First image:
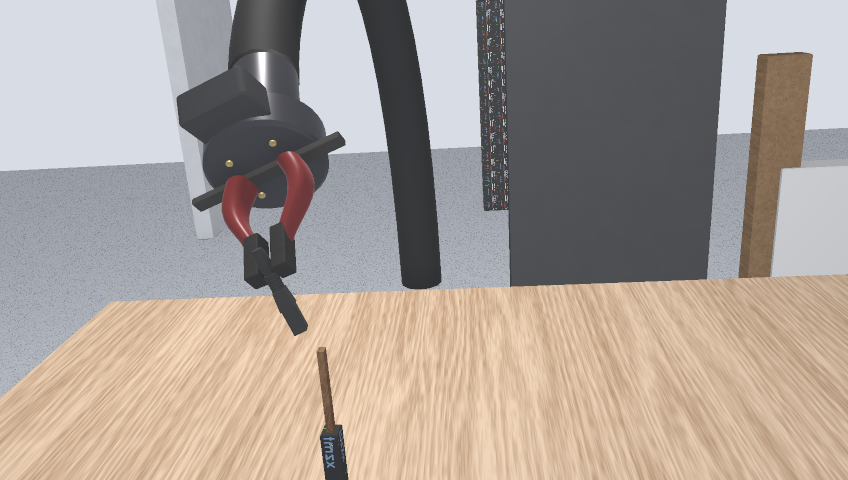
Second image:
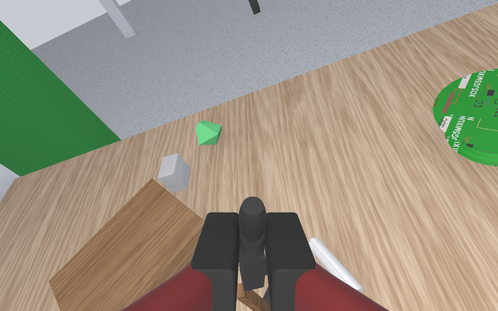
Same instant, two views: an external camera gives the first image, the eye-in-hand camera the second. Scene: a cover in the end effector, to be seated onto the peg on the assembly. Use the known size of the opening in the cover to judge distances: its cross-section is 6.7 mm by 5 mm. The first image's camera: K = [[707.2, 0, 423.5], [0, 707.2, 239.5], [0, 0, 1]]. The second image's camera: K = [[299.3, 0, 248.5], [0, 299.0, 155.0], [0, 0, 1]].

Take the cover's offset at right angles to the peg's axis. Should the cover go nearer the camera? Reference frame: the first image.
Yes
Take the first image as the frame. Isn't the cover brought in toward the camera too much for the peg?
No
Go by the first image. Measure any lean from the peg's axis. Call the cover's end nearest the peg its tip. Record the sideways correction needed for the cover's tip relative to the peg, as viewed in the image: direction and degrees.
Left, 20°
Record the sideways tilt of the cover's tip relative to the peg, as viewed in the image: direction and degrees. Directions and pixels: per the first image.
Right, 20°
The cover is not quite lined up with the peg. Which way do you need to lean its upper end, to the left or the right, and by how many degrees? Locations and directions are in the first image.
To the right, 20°
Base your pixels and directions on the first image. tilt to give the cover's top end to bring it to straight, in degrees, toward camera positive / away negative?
+8°
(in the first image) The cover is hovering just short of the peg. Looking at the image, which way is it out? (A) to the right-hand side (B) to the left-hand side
B
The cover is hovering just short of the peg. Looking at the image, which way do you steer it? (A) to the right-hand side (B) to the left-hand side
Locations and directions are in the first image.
A
